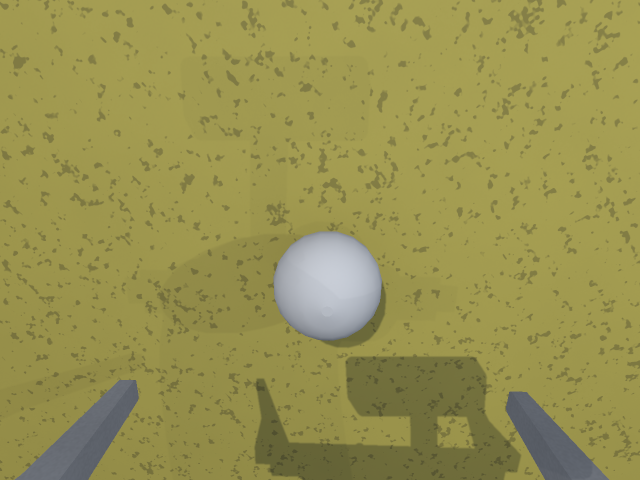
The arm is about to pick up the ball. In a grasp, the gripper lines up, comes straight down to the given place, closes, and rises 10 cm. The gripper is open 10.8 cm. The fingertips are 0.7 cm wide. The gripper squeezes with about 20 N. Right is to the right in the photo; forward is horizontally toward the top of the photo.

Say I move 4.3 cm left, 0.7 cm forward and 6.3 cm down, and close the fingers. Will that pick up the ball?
No
